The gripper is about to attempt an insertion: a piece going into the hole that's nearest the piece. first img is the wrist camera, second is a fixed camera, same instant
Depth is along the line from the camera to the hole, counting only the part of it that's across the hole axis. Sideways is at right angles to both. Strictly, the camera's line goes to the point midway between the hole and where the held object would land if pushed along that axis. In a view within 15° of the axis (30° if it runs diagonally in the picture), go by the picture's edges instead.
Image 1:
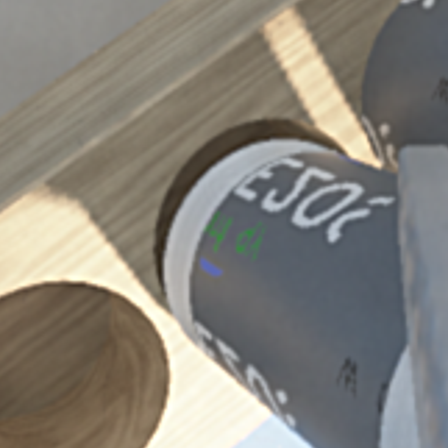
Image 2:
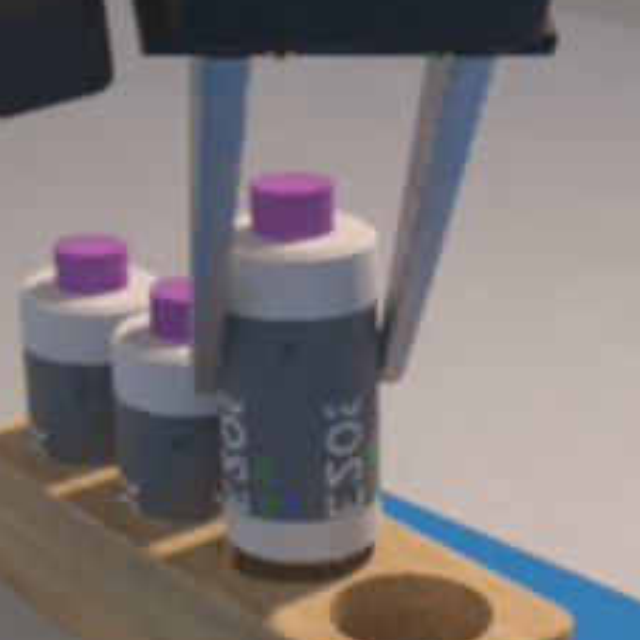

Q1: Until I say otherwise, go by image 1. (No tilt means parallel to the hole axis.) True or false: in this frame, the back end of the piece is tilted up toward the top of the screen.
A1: True

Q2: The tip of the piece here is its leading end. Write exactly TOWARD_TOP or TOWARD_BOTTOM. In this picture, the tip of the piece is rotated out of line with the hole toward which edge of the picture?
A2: TOWARD_BOTTOM

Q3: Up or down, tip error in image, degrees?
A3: Down 2°

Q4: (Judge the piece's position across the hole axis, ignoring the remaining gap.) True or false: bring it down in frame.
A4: False

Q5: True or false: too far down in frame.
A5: True
